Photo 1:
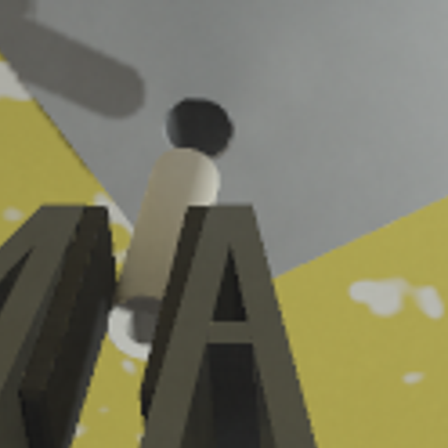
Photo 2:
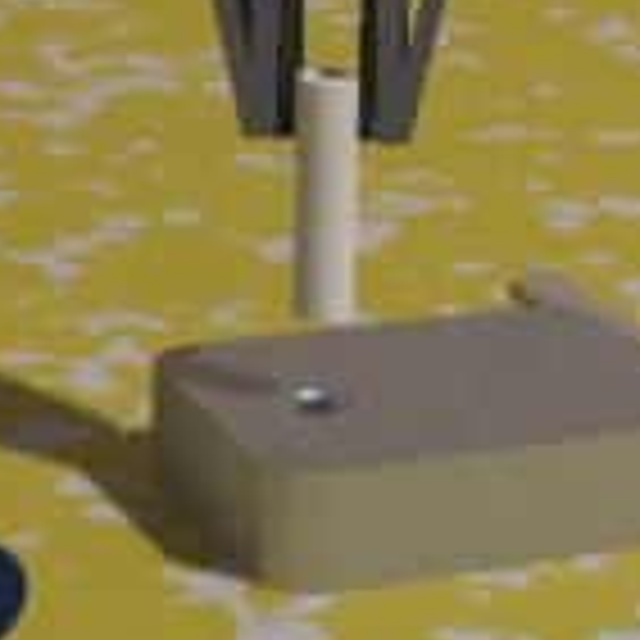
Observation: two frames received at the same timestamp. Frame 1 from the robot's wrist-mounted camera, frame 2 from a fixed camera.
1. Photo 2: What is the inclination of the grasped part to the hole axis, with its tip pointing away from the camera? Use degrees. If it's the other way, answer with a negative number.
0

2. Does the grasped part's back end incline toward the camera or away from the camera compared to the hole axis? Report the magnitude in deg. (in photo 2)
0 degrees

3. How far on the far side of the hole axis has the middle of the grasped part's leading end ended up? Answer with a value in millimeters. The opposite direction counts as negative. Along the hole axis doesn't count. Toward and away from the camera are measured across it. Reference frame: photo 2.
0

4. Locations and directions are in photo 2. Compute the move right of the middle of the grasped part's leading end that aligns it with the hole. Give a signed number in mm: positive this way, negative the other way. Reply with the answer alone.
0
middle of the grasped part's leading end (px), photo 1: (185, 177)
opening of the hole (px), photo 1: (198, 130)
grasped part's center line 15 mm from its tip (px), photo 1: (161, 267)
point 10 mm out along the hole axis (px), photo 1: (185, 181)
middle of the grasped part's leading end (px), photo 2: (323, 312)
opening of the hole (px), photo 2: (320, 404)
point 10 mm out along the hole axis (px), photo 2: (323, 307)
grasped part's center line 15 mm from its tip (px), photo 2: (325, 164)
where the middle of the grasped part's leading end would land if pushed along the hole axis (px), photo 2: (320, 403)
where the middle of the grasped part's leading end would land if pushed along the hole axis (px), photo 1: (197, 129)
